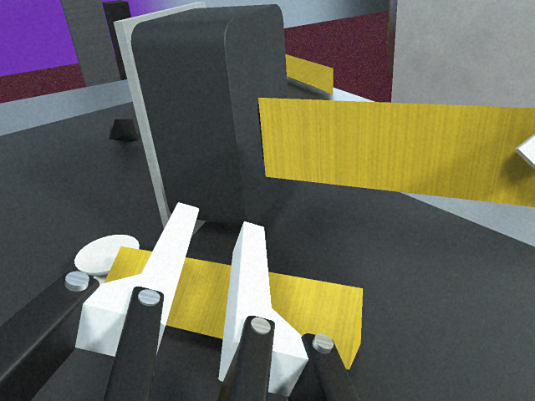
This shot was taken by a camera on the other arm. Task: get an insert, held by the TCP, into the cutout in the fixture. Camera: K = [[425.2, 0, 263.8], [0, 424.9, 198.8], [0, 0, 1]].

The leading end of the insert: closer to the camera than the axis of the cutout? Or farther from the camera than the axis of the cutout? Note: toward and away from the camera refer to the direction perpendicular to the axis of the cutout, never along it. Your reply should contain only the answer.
closer
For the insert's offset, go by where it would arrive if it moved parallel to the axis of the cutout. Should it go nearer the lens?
No
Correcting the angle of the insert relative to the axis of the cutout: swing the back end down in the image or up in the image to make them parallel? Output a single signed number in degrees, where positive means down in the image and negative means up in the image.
0.0
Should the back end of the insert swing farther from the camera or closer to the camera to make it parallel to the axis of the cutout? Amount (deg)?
0.0°
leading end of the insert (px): [271, 130]
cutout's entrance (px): [267, 130]
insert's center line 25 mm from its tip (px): [342, 135]
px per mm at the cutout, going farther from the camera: 0.8
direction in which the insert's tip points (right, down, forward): [-0.92, -0.12, 0.38]
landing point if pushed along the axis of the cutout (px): [208, 126]
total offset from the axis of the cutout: 58 mm
